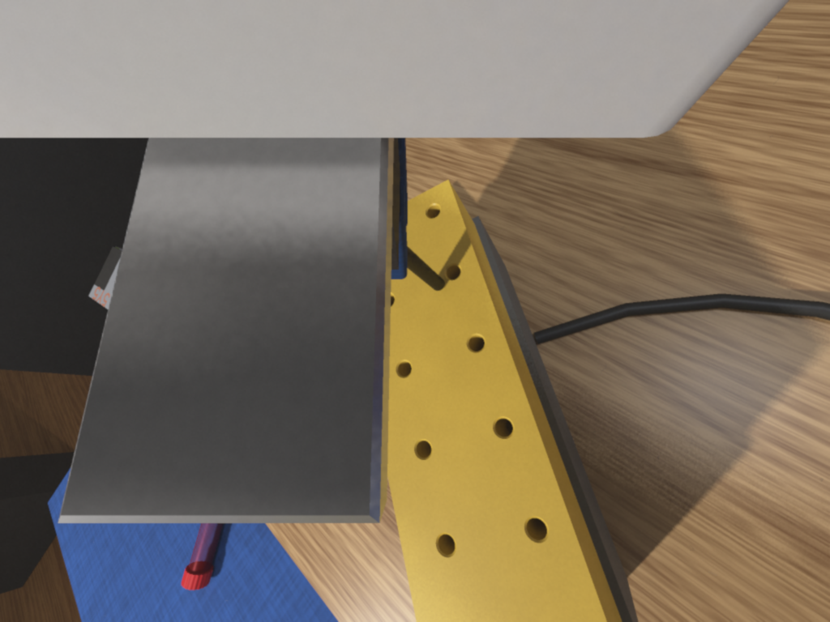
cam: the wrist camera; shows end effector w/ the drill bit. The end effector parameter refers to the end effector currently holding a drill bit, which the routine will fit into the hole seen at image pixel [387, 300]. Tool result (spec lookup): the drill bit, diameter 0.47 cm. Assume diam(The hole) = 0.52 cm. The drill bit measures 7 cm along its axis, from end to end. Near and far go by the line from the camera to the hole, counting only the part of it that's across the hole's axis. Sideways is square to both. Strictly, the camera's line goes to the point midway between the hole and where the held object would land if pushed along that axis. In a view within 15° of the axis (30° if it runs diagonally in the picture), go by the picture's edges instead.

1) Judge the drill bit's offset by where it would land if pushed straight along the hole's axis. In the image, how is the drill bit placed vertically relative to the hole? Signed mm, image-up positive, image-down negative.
+14.6 mm
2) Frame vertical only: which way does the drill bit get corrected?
Toward the bottom
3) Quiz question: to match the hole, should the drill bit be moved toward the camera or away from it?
Away from it
